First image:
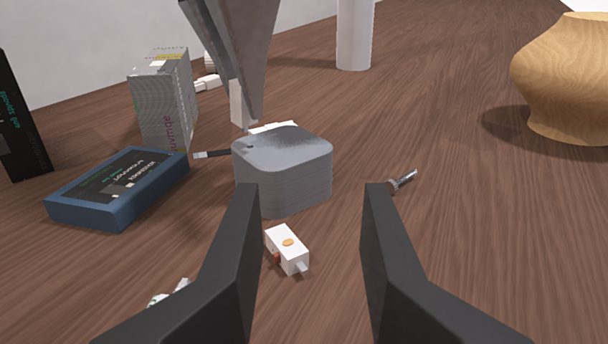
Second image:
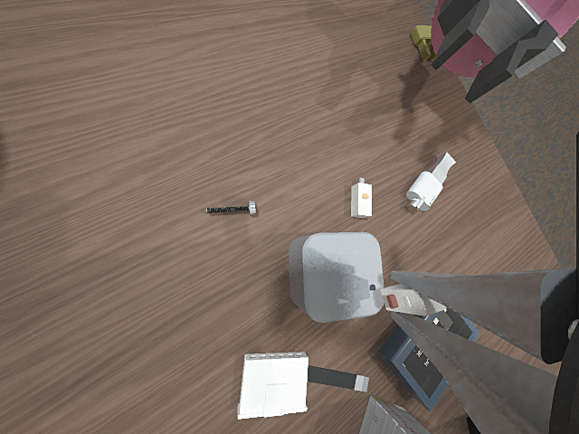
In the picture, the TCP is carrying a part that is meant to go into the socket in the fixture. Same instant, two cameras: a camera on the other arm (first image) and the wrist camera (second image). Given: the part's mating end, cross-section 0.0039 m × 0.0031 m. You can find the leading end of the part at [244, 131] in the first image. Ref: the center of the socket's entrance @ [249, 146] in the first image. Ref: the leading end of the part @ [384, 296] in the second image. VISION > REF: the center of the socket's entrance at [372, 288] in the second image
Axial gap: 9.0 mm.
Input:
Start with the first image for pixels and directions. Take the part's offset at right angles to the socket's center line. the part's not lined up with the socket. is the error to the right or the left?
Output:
to the left
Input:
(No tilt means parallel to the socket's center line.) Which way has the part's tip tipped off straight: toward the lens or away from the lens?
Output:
Away from the lens, by 7.9°.
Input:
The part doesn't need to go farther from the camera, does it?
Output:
No, it doesn't.
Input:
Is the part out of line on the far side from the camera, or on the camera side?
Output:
On the far side from the camera, 2 mm.
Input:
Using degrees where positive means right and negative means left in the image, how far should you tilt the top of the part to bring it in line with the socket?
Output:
-4.1°
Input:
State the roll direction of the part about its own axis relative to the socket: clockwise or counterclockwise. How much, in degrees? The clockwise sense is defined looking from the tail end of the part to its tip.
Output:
Can't tell exactly from this view: somewhere between 7.0° clockwise and 28.0° counterclockwise. I'd look again from closer, or from another side.
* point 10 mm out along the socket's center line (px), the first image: [248, 130]
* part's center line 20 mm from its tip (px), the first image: [243, 99]
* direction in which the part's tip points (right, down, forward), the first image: [-0.09, 0.79, 0.61]
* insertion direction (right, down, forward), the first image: [0.01, 0.86, 0.51]
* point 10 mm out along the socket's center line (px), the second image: [383, 291]
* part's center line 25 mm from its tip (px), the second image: [421, 298]
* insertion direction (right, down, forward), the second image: [-0.27, 0.15, 0.95]
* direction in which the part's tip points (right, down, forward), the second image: [-0.26, 0.30, 0.92]
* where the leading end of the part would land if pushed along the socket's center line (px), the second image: [374, 293]
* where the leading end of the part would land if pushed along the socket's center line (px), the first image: [246, 145]
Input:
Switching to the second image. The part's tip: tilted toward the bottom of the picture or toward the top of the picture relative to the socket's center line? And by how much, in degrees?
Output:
down, 8.4°
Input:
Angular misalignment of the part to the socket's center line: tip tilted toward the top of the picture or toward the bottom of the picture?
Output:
down
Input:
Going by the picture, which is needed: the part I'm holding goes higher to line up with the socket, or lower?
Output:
higher
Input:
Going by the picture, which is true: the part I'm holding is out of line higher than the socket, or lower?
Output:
lower
